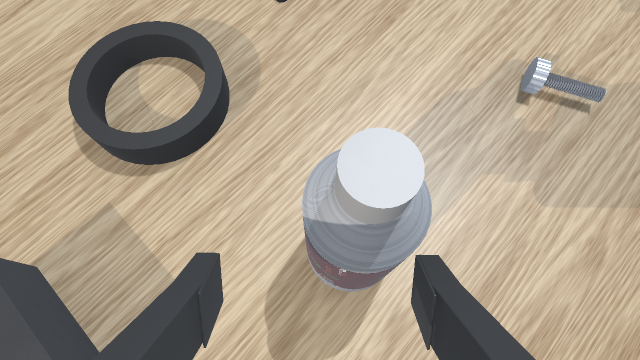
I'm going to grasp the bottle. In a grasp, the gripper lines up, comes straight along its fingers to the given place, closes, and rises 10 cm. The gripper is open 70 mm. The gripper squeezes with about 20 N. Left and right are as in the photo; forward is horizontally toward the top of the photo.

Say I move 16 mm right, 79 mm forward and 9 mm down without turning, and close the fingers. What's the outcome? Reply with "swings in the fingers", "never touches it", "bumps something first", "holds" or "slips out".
holds
